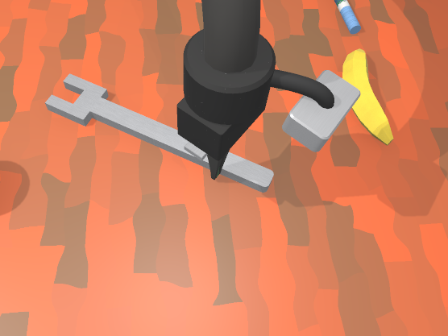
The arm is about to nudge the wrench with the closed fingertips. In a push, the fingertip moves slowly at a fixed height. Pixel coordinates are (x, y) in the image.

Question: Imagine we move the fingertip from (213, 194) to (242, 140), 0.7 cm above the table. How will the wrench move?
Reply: It slides, and turns counterclockwise by about 20° (seen from above).
